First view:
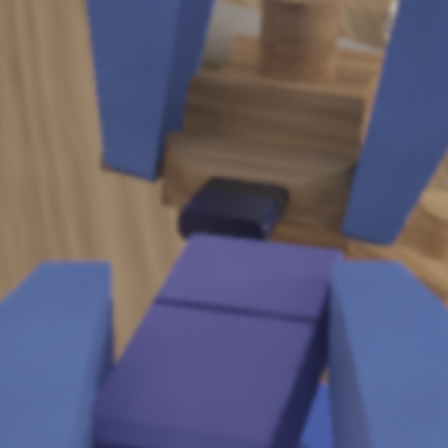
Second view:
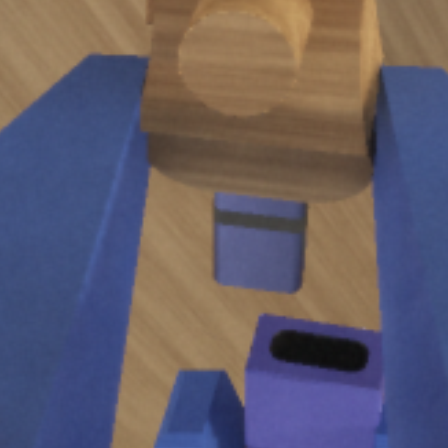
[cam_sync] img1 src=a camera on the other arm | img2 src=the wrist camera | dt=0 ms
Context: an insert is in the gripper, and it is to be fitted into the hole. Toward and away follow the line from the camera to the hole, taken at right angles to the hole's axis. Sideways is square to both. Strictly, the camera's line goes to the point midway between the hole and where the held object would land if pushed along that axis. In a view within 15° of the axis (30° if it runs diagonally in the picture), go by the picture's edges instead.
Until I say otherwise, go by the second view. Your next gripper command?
Tilt the insert's rear end 7° towards the camera, pivoting on its tip. Turn it 2° clockwise, as seen from its rear end. Shift the insert 8.2 mm right and 1.4 mm towards the camera. Then guide it straight in.

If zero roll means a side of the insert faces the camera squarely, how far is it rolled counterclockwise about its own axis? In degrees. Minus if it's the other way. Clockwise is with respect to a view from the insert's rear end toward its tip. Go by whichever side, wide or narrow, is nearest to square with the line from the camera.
-8

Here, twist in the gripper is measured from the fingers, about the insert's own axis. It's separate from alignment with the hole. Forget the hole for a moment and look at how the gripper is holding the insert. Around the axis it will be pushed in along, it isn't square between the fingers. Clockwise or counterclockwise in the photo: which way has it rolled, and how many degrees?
clockwise, 8 degrees
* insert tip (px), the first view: (220, 230)
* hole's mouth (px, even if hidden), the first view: (266, 281)
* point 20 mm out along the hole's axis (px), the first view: (300, 207)
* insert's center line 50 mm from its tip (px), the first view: (298, 127)
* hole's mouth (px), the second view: (319, 350)
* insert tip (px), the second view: (257, 279)
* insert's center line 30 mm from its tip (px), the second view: (266, 73)
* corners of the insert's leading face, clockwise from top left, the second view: (218, 264), (302, 275), (298, 294), (212, 283)
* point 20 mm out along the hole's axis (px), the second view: (325, 240)
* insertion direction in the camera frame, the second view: [0.00, 0.79, 0.61]
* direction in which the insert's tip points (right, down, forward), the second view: [-0.03, 0.86, 0.50]
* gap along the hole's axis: 11.4 mm
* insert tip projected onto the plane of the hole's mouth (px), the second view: (257, 340)
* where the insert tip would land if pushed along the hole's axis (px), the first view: (196, 273)

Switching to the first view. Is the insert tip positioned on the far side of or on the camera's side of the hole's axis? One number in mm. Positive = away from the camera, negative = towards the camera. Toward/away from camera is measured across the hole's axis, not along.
3.4

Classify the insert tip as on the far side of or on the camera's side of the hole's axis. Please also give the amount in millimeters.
far side, 3.4 mm
